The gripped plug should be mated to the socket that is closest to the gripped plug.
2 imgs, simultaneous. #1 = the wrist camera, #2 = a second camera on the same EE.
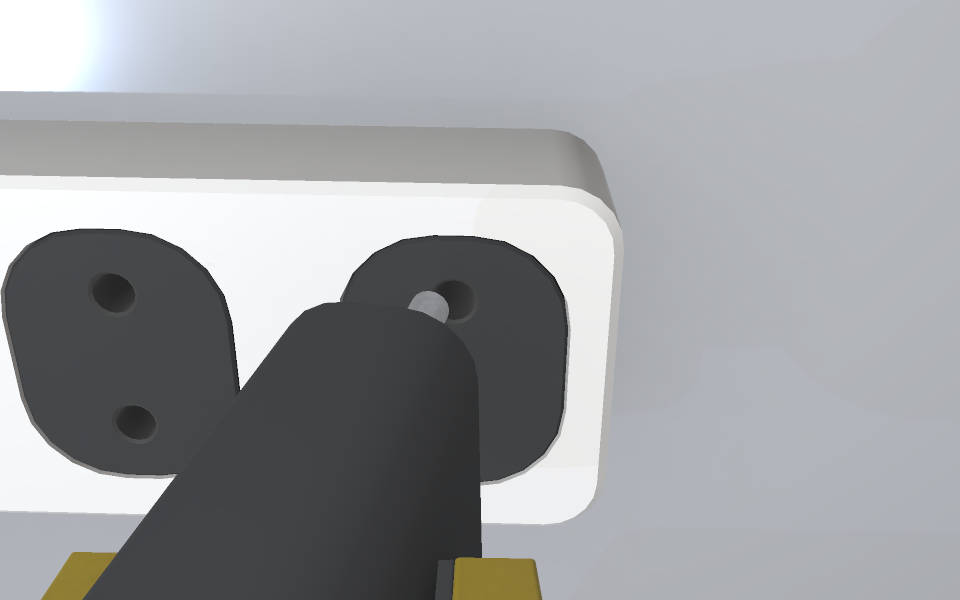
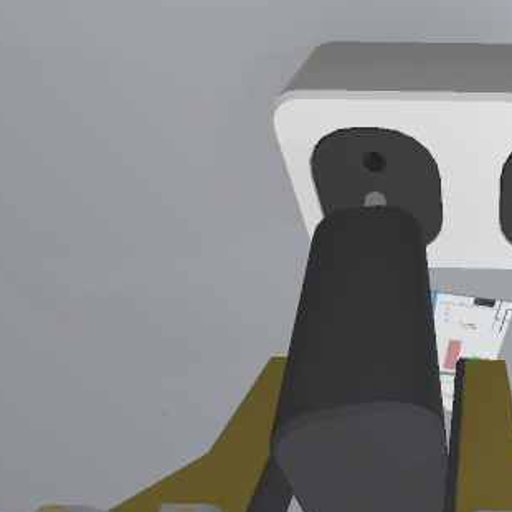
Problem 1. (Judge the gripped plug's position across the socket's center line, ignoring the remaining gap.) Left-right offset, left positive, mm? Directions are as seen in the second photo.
-3.0 mm

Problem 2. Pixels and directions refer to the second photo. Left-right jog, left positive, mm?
3.0 mm

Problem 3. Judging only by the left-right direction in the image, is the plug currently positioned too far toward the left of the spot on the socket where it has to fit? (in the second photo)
No

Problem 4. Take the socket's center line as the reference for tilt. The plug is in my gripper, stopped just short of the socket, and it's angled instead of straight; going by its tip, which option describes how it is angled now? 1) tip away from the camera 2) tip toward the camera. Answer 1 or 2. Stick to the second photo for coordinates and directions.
1

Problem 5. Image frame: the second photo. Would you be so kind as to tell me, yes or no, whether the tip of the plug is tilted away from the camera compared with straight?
Yes

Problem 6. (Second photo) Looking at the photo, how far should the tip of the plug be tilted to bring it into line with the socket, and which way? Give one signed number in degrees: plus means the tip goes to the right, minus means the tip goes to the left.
8°

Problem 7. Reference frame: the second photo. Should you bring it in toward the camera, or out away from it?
In toward the camera

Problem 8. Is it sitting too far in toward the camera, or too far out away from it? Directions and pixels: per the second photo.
Too far out away from it

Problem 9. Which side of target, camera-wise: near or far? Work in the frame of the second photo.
Far.
